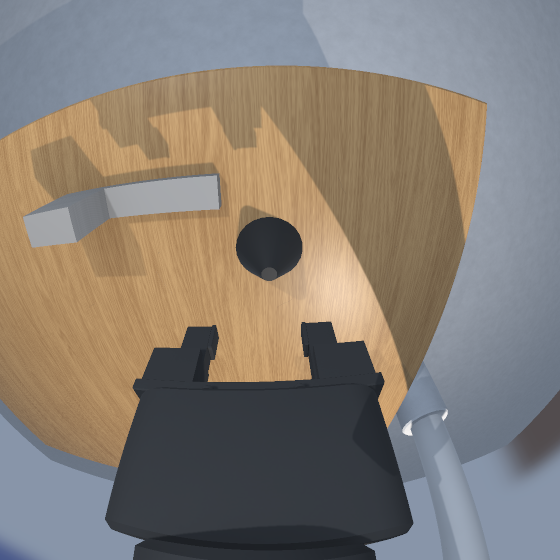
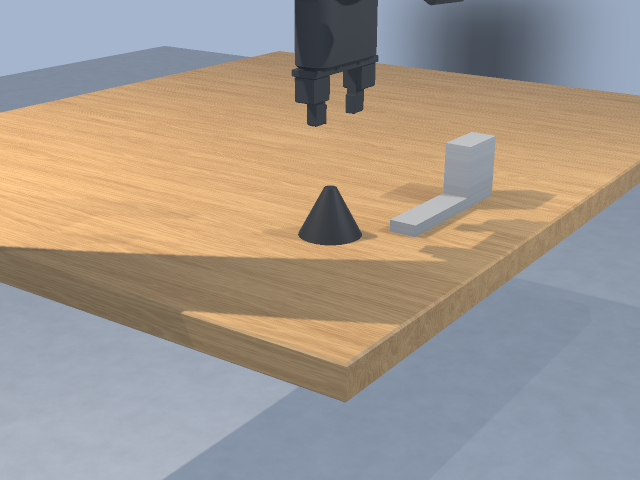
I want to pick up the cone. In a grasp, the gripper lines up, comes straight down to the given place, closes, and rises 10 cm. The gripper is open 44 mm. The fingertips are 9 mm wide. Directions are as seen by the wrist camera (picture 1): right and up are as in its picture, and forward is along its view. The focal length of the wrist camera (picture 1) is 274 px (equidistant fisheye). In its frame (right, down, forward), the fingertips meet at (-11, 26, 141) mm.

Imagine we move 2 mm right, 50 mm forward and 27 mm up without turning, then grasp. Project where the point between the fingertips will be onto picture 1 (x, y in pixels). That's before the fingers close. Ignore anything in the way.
(267, 278)

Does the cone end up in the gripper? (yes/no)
no

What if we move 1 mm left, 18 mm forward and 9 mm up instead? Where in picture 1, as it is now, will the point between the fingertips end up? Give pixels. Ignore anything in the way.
(259, 309)

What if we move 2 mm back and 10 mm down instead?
(258, 348)
